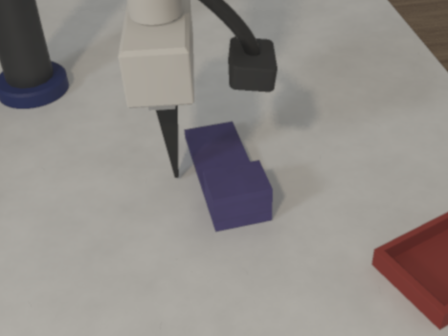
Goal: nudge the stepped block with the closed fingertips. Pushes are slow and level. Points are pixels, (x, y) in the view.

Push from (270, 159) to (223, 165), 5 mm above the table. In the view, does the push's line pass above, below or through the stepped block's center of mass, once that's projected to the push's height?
Above it

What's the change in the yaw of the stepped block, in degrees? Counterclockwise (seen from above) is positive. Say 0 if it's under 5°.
23
